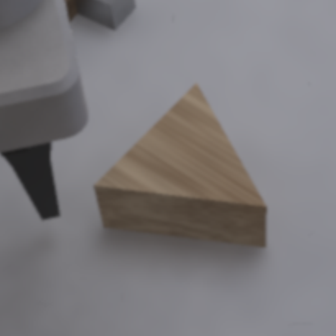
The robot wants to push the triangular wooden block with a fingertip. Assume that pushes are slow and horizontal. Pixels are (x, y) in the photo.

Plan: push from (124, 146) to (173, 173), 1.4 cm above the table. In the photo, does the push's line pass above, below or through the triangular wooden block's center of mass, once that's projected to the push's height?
Through it

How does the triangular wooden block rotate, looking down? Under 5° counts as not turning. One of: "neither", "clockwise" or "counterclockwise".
neither
